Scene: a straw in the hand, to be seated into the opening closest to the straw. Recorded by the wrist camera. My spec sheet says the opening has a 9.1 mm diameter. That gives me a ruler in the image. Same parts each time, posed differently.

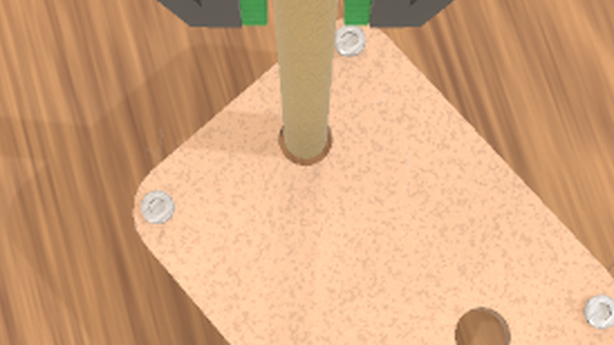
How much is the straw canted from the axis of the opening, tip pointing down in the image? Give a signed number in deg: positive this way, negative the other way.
0
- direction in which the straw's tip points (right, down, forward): [0.00, 0.27, 0.96]

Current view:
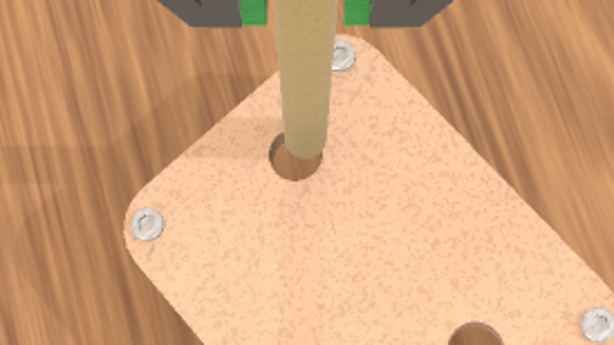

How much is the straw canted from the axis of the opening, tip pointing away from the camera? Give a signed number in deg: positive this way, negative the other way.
6
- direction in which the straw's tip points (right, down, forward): [0.00, 0.27, 0.96]

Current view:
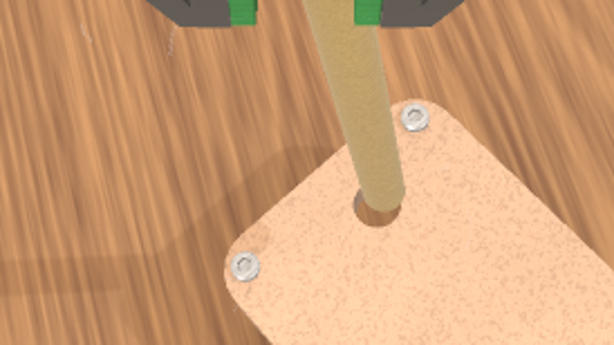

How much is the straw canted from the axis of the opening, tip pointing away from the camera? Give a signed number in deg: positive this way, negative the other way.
6
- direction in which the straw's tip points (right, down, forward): [0.11, 0.35, 0.93]

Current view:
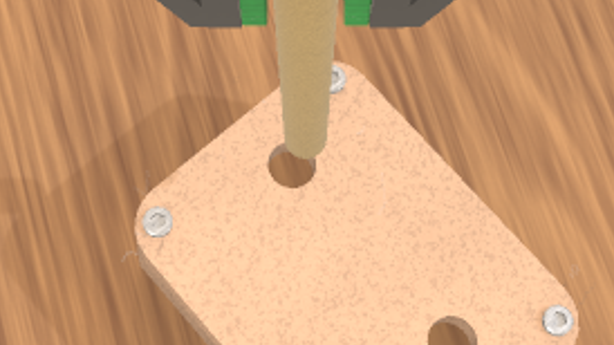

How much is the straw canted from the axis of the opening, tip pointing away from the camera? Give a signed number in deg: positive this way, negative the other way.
9
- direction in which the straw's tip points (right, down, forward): [0.00, 0.27, 0.96]

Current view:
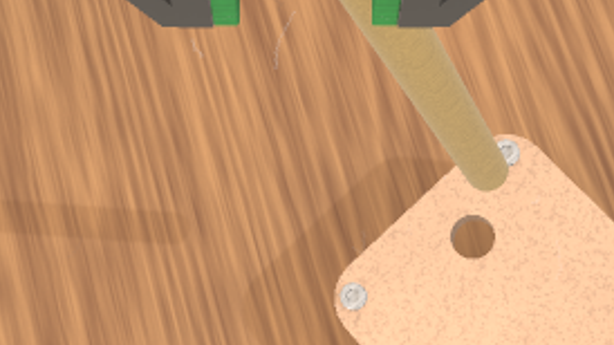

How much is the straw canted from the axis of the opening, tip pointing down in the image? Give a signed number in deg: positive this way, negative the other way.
0
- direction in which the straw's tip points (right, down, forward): [0.25, 0.32, 0.91]

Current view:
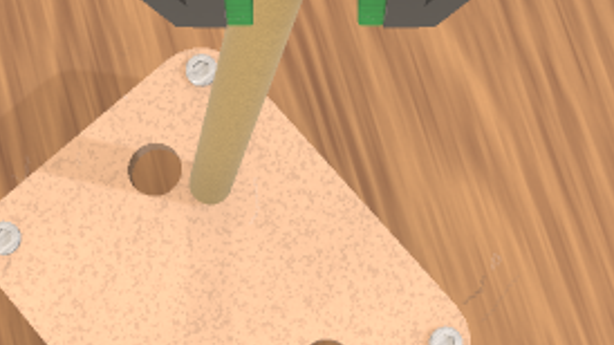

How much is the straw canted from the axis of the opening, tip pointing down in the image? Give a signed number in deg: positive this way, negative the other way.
4
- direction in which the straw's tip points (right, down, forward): [-0.13, 0.34, 0.93]
